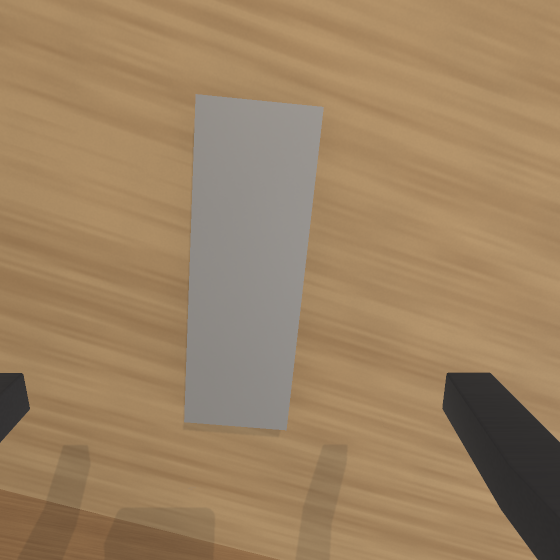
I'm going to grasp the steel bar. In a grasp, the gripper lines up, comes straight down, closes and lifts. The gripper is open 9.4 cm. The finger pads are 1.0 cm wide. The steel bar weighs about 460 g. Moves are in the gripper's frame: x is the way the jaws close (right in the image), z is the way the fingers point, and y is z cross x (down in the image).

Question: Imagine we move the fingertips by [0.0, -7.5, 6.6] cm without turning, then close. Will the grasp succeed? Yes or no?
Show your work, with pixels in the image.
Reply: Open fingertips: [95, 67] and [397, 66]
Their height above the table: 1.0 cm
Way in: clear.
Between the pads: nothing. They close 0.3 cm to the side of it.
Answer: No

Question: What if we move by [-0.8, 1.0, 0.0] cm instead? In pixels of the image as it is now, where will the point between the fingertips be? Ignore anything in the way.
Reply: [203, 430]

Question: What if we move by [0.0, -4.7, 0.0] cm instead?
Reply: [228, 180]

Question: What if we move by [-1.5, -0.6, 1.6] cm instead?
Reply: [181, 336]

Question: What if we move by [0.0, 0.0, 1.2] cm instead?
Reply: [239, 366]

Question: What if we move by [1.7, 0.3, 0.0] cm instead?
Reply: [310, 403]

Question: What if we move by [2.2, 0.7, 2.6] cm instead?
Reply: [322, 362]
